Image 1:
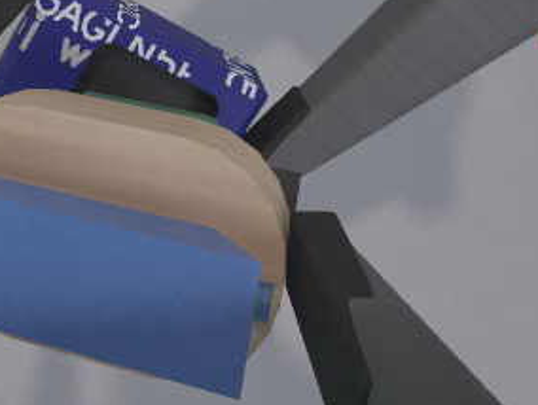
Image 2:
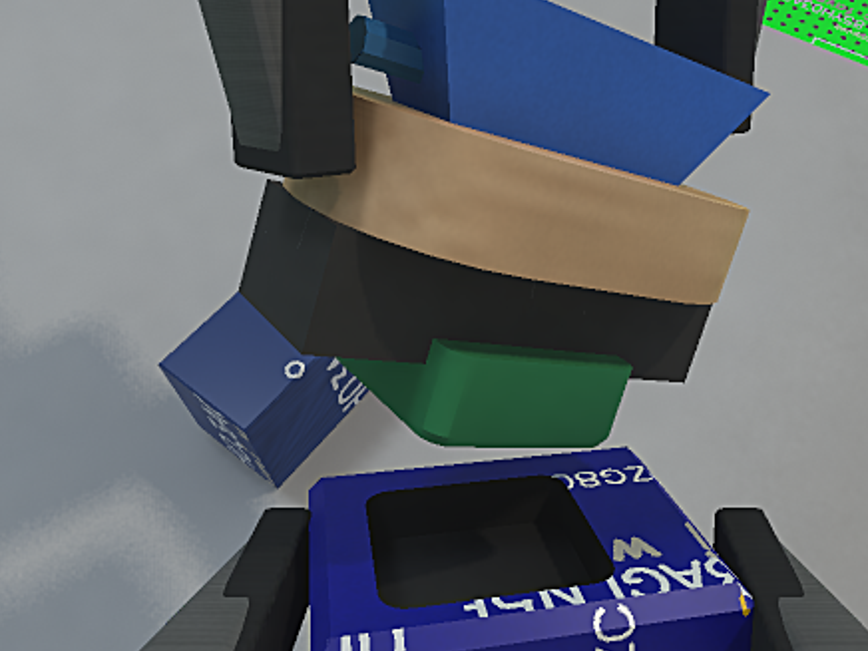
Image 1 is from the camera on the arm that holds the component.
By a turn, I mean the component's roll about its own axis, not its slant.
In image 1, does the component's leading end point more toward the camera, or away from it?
away
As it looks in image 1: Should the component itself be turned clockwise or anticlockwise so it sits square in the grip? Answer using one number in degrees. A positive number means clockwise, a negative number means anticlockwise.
-6
